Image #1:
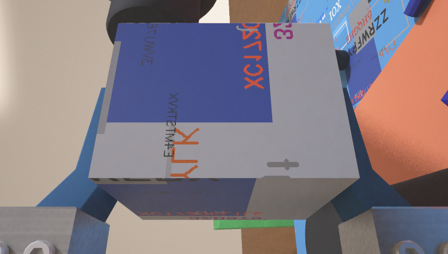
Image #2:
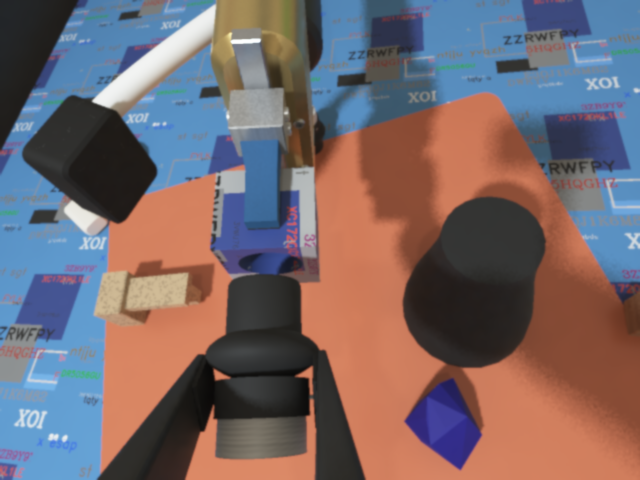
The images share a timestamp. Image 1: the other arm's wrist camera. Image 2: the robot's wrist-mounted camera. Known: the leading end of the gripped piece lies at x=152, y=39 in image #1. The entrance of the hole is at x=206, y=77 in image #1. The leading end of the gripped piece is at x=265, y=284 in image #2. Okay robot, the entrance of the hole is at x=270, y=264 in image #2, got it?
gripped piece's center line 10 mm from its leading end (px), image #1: x=156, y=12
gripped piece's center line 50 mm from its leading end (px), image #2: x=261, y=446
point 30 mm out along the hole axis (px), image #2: x=269, y=342
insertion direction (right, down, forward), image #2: [-0.03, -0.92, 0.40]
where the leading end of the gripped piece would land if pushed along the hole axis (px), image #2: x=265, y=249
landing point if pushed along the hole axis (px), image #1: x=147, y=78
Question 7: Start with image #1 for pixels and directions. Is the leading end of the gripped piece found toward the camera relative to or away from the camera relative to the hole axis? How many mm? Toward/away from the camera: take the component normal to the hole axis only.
away, 3.2 mm
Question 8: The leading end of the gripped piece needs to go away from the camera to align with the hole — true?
no
